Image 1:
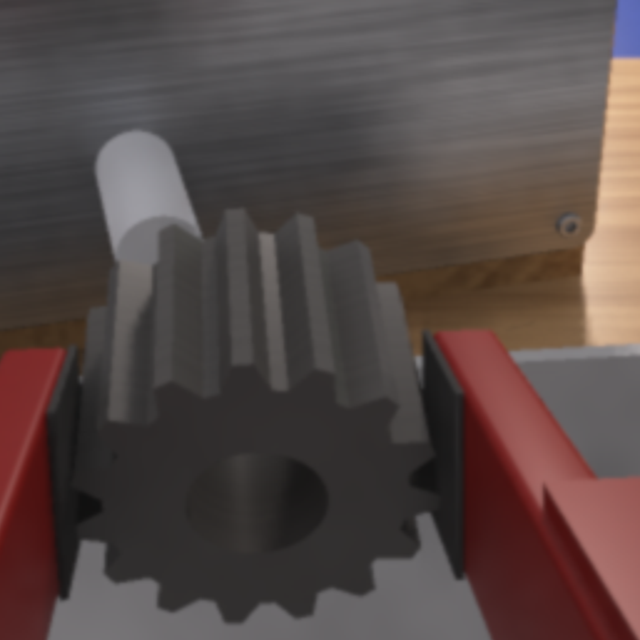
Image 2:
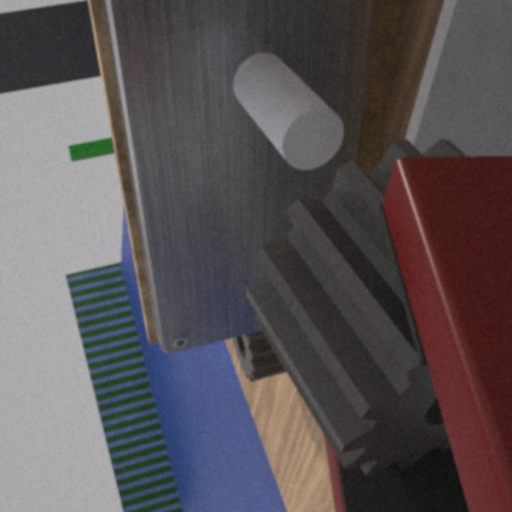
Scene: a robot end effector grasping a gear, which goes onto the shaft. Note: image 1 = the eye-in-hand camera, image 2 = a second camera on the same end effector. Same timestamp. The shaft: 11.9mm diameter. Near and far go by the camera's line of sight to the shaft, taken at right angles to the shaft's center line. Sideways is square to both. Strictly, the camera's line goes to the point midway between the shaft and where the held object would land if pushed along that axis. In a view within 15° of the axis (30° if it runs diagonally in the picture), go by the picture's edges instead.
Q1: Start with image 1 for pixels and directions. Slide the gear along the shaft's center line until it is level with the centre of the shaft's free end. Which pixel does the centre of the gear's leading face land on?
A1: x=192, y=187
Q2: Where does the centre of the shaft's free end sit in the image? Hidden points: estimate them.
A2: x=160, y=255
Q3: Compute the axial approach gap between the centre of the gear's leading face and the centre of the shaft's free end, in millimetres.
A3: 36.6
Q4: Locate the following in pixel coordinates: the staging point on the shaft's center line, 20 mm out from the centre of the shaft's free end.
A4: x=183, y=337
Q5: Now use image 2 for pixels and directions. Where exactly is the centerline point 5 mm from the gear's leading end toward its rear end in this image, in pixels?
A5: x=384, y=275
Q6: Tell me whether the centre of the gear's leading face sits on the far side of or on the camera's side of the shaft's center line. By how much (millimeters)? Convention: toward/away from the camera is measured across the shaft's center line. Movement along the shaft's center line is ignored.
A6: 9.5 mm to the camera's side
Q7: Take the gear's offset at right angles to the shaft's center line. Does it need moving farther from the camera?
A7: Yes.
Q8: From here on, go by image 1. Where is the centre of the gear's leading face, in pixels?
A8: x=247, y=340
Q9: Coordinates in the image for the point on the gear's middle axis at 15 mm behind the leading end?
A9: x=253, y=442
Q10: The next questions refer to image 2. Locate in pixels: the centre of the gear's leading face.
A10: x=363, y=248
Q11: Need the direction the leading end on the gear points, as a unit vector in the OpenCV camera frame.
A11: [-0.40, -0.71, 0.57]
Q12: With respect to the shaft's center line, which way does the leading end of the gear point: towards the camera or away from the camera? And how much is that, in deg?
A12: 11° towards
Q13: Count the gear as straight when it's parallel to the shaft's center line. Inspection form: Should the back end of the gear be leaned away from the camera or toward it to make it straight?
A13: The back end should be leaned 11° toward the camera.
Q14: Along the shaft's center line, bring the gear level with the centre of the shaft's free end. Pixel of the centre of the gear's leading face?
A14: x=263, y=125
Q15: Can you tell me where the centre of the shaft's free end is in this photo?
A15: x=313, y=140
